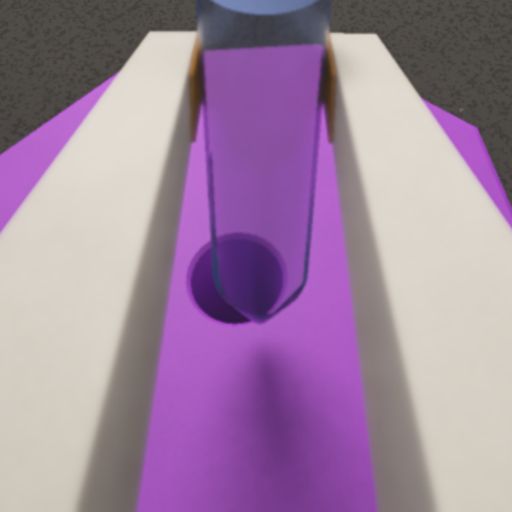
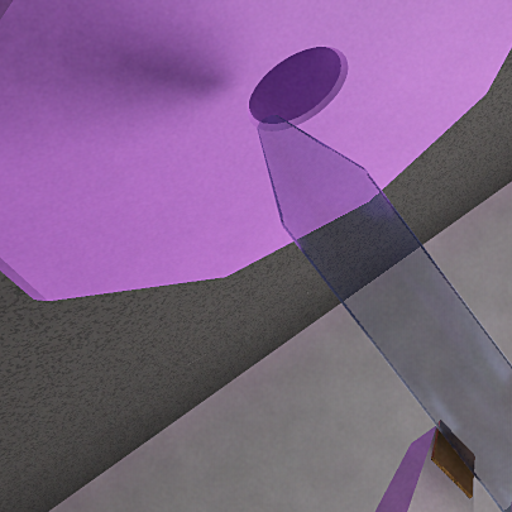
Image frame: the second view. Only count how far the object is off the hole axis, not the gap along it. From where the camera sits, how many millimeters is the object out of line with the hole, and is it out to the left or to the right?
8.8 mm, to the left

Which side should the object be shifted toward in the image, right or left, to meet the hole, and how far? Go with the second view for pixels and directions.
Right, 8.8 mm

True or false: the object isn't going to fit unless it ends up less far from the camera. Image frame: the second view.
False

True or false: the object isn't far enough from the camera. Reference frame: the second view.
True
